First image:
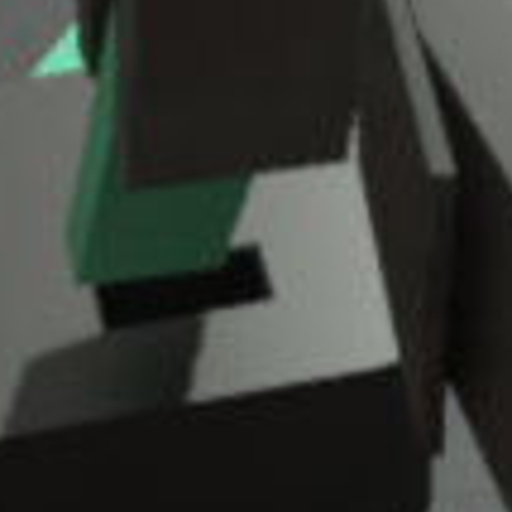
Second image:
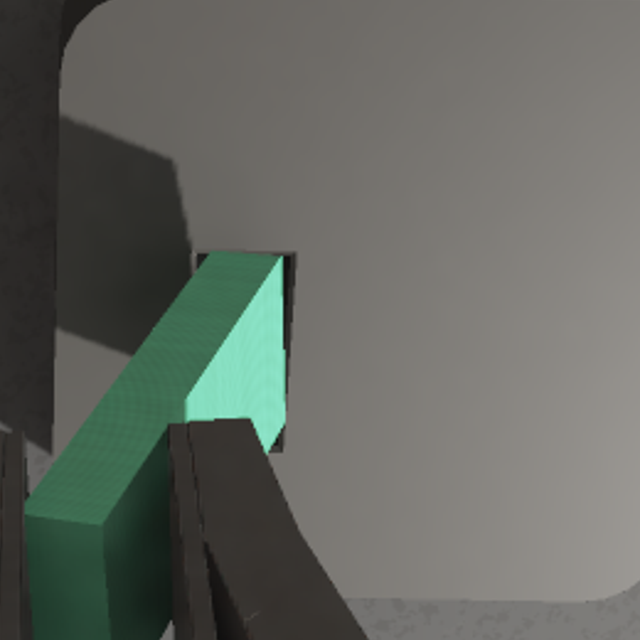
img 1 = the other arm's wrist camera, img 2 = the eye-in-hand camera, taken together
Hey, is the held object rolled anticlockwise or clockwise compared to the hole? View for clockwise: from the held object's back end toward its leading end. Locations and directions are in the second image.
anticlockwise

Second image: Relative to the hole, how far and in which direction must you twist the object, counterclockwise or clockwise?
Twist it 4° clockwise.

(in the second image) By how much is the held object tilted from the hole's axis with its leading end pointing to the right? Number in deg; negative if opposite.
24

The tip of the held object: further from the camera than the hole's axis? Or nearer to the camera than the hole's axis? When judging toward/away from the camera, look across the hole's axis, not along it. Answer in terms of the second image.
nearer

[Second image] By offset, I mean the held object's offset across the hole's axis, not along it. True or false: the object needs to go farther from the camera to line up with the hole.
True

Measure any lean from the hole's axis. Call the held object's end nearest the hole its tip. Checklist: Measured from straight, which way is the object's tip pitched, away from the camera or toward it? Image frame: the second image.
The tip is pitched 3° toward the camera.

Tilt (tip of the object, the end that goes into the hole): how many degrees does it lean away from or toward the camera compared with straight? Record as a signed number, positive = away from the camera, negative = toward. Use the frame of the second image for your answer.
-3°

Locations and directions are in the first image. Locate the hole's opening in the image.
(180, 286)

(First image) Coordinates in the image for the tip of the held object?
(143, 250)

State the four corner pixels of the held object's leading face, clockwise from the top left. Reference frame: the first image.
(63, 234), (208, 214), (222, 266), (75, 287)

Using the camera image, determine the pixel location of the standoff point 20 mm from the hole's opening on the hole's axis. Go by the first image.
(164, 166)

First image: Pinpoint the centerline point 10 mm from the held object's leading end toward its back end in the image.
(154, 212)

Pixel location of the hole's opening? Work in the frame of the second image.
(238, 353)

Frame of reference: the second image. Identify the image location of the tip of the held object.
(249, 337)

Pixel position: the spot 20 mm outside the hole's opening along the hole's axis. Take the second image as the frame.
(256, 418)

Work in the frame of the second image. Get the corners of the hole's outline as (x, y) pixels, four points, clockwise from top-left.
(196, 254), (291, 256), (278, 447), (187, 446)

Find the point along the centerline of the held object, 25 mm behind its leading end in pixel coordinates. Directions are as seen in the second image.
(171, 457)

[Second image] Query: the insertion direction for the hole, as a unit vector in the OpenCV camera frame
[0.02, -0.39, 0.92]

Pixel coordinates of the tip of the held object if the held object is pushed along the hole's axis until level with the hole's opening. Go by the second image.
(243, 317)

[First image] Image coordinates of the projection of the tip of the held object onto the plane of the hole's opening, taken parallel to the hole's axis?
(148, 290)

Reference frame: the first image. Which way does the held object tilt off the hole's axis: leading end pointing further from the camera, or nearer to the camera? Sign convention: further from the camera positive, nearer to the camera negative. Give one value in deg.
21

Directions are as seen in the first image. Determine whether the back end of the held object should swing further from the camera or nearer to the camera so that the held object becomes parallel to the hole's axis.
further
